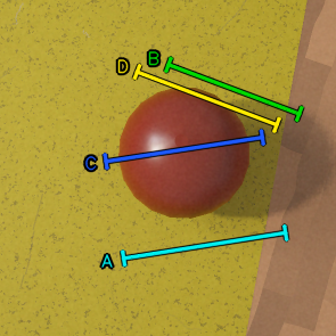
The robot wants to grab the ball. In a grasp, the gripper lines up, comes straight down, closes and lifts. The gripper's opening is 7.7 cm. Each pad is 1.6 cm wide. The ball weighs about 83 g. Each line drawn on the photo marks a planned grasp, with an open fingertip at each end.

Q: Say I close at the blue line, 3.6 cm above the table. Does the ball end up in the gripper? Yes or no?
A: Yes
